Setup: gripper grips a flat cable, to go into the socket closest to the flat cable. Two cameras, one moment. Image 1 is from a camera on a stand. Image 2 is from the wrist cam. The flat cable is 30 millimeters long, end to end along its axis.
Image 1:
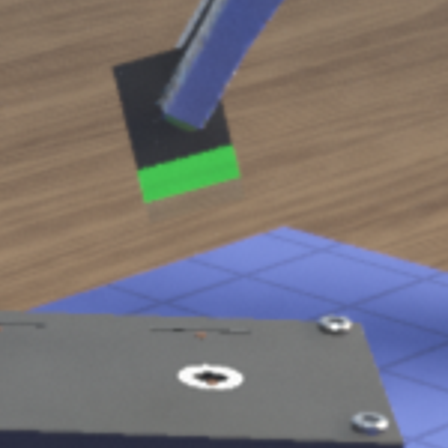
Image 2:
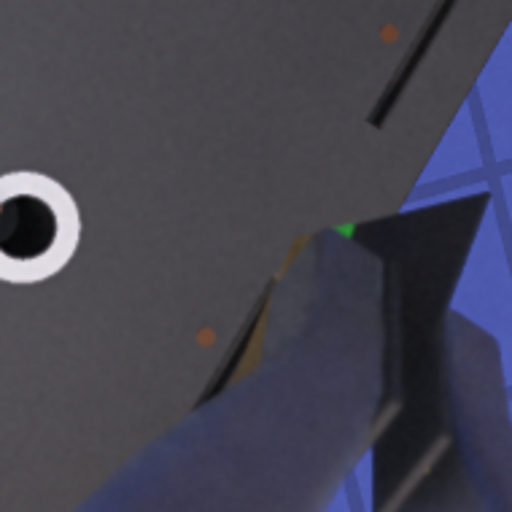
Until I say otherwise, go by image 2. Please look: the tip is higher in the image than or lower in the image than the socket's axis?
higher
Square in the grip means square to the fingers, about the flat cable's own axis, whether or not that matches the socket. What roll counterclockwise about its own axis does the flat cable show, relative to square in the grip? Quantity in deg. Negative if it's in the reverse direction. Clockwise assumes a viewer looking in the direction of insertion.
7
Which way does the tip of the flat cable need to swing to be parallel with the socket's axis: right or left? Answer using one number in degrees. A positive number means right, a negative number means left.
16
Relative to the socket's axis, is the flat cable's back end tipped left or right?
right
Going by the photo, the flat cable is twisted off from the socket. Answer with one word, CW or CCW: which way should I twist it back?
CW
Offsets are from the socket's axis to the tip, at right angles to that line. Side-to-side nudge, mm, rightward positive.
3.8 mm
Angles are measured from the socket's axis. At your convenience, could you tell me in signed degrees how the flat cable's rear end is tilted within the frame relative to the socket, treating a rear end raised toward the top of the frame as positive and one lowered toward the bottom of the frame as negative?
+10°
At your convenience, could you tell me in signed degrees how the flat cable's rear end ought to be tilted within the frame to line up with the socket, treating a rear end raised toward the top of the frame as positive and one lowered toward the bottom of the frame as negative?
-10°
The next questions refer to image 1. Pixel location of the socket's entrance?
(199, 329)
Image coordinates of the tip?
(197, 210)
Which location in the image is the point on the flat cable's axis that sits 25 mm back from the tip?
(165, 78)
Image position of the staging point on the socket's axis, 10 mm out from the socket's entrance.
(204, 279)
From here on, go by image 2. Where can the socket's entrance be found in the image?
(235, 354)
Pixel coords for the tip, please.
(262, 321)
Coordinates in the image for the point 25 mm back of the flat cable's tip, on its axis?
(419, 292)
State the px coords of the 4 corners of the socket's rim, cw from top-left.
(274, 276), (286, 284), (196, 434), (183, 427)
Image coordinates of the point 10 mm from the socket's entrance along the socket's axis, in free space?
(259, 365)
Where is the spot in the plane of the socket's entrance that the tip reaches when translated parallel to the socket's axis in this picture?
(200, 300)
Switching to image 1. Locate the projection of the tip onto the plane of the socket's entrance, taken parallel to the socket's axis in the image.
(186, 340)
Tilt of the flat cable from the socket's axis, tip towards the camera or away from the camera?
towards
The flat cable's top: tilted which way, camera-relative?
Away from the camera.
